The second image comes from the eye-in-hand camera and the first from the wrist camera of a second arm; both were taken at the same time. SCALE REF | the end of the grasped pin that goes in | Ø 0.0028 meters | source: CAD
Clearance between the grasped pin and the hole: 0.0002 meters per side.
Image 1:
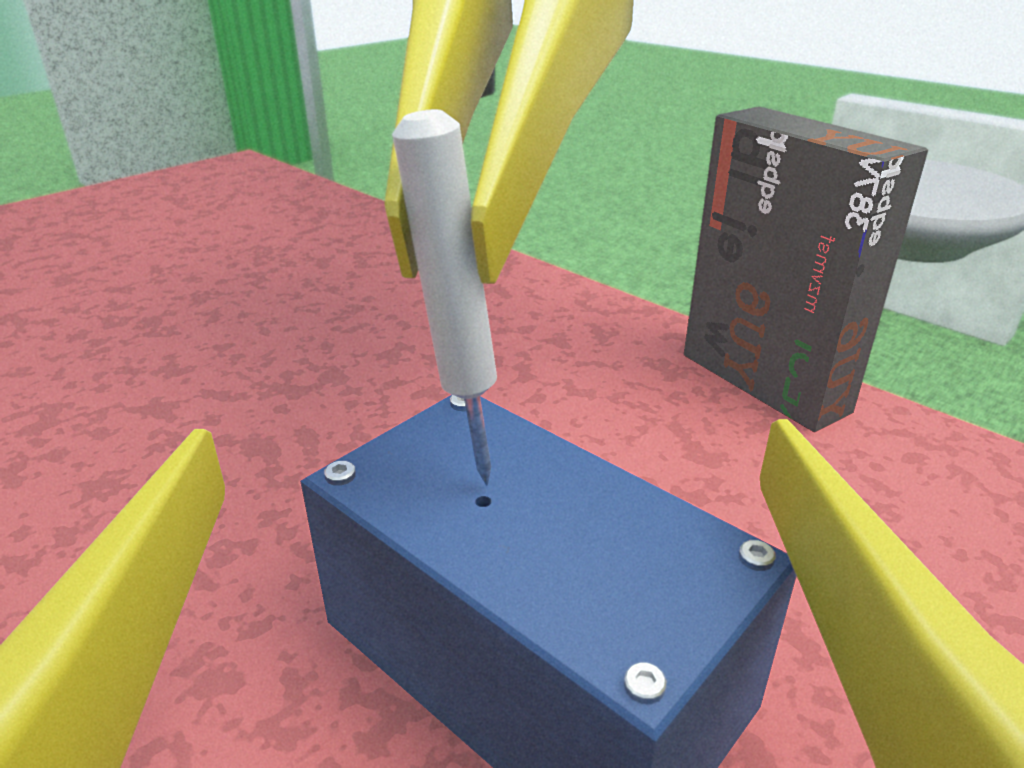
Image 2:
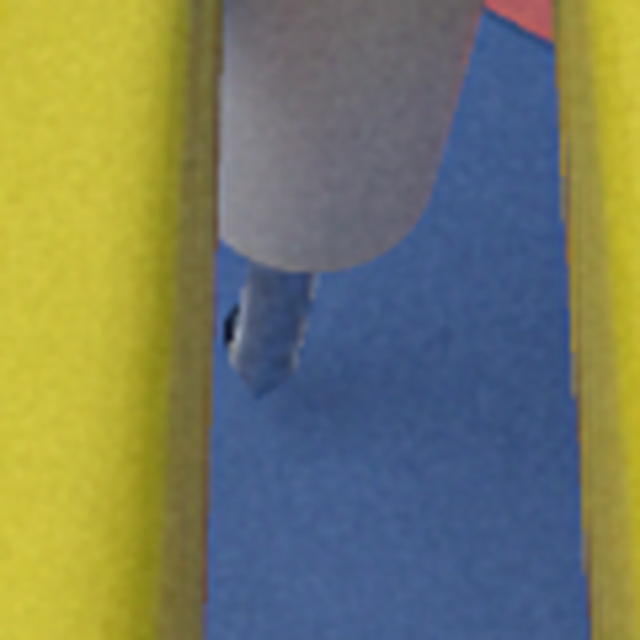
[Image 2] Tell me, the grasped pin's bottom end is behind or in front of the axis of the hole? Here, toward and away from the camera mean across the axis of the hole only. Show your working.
Image 2: tip at (257, 394), hole at (259, 331)
Image 1: tip at (486, 485), hole at (483, 501)
Let g be the gap along the axis, d the offset away from image 2's camera, and s the offset to the right in image 2
s ≈ -0.3 mm
In image 2 it looks -2.5 mm out along the axis: 0.4 g + 0.92 d = -2.5
In image 1 it looks 3.0 mm out along the axis: 0.75 g - 0.65 d + 0.09 s = 3.0
Solving: g = 1.2 mm, d = -3.2 mm
Final answer: in front

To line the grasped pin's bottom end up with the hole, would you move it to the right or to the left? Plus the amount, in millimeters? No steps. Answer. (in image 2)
right, 0.3 mm

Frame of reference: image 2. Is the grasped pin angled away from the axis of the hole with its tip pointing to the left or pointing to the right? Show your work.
Tip at (257, 394)
30 mm back along its center line: (327, 64)
If it were straight, that would be at (229, 62)
The difference has a component of 97.2 px to the right
At about 28.08 px/mm, that's 97.2 / 28.08 = 3.5 mm
Its back end leans asin(3.5 / 30) = 7° that way, so its tip points to the left
Final answer: left
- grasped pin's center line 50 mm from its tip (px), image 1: (442, 228)
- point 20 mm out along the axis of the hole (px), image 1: (480, 411)
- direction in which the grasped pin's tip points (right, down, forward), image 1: [0.12, 0.85, 0.52]
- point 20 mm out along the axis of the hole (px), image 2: (242, 118)
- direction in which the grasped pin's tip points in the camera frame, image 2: [-0.13, 0.59, 0.80]
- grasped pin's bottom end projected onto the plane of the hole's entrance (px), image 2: (257, 406)
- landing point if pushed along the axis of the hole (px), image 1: (487, 489)

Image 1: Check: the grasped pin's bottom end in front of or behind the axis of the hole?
behind
